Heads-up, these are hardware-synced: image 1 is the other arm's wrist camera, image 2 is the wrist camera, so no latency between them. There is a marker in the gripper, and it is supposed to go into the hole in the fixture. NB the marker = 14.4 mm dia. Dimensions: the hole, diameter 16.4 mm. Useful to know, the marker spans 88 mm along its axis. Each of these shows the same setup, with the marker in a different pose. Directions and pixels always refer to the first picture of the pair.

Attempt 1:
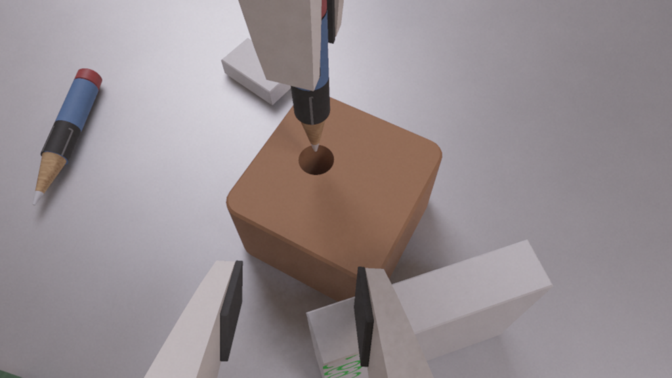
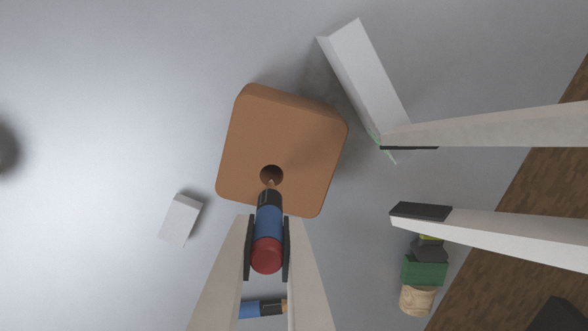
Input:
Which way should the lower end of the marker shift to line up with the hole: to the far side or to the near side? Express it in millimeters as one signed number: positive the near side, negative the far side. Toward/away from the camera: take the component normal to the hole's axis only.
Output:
0
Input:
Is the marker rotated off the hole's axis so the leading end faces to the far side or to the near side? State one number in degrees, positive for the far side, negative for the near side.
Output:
0
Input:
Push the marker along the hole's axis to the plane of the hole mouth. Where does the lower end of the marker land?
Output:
[316, 159]
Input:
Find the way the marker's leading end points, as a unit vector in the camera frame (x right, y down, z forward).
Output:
[0.01, 0.48, 0.88]

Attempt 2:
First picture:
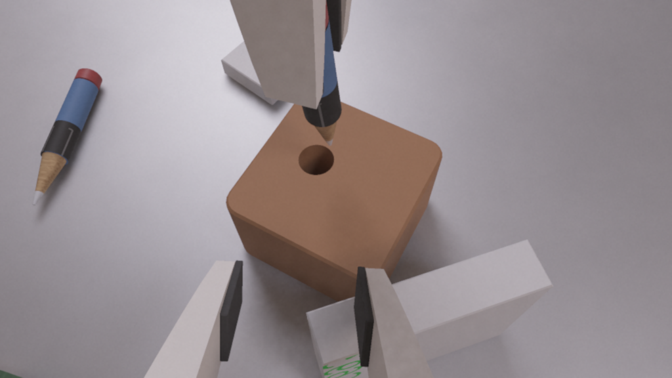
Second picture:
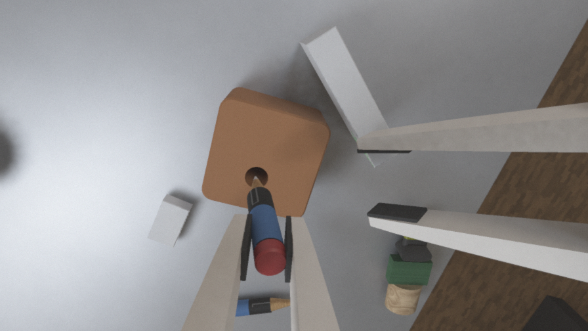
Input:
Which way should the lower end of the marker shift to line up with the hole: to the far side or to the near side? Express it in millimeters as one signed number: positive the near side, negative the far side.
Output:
-2
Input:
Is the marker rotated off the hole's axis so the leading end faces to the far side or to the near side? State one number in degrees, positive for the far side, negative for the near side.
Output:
7
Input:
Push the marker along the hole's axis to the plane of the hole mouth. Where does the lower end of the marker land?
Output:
[330, 163]
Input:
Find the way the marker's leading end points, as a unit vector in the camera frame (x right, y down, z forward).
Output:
[0.08, 0.36, 0.93]

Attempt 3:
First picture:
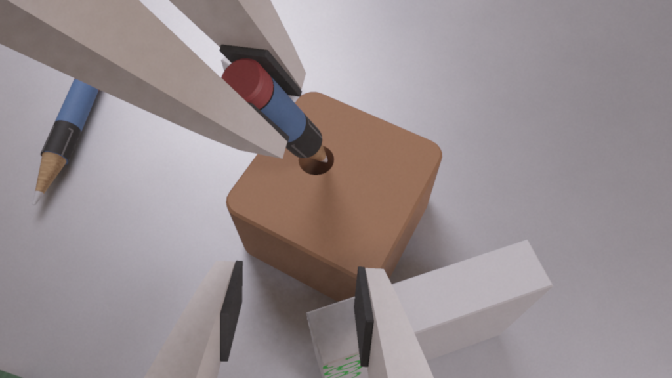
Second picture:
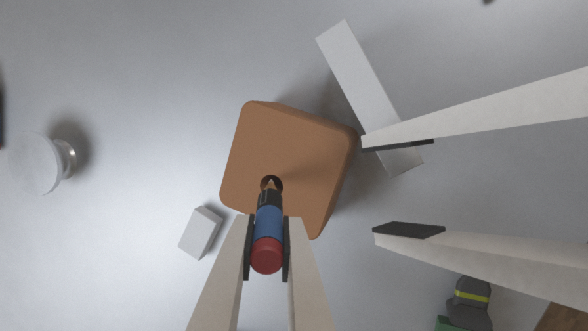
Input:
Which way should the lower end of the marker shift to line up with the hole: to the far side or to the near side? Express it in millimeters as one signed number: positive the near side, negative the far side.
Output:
-2
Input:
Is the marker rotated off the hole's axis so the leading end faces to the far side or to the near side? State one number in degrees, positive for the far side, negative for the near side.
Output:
14
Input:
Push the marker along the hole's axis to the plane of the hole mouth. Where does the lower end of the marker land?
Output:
[326, 162]
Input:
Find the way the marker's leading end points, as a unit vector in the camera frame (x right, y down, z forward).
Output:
[0.26, 0.22, 0.94]

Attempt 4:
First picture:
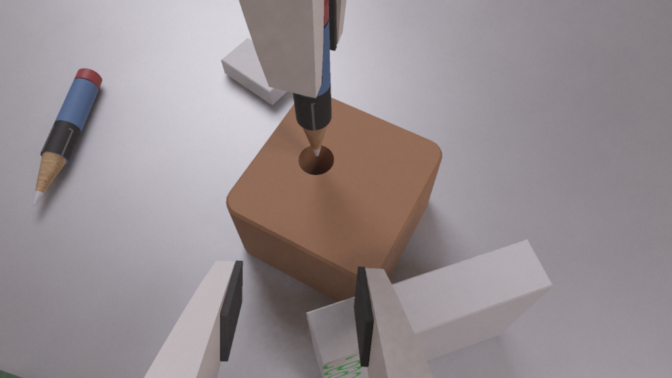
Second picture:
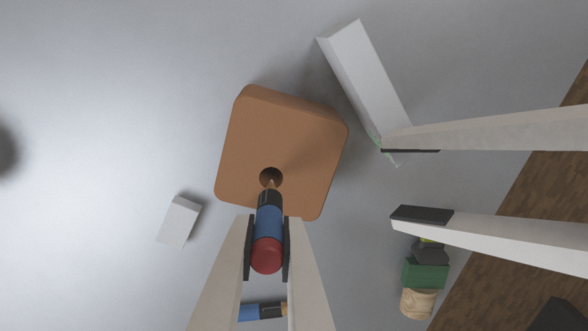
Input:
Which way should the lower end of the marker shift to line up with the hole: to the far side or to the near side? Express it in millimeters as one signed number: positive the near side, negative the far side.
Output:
-1
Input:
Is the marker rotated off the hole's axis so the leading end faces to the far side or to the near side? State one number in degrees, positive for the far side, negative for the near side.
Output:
0
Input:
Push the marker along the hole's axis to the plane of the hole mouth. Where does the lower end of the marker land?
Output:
[317, 160]
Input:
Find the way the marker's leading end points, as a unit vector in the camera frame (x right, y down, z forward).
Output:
[0.01, 0.48, 0.88]

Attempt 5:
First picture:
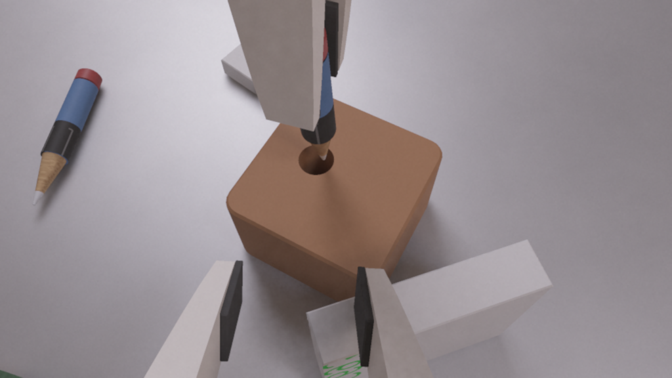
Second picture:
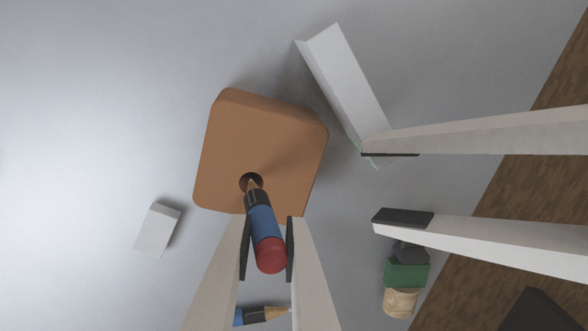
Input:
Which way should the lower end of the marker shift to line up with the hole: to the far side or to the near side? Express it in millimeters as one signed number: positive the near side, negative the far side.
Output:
-1
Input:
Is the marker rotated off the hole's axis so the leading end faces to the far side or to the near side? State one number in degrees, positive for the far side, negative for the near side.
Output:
7
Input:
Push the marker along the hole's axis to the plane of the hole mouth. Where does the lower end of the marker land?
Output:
[323, 160]
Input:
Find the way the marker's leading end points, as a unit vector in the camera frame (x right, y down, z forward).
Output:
[0.05, 0.37, 0.93]
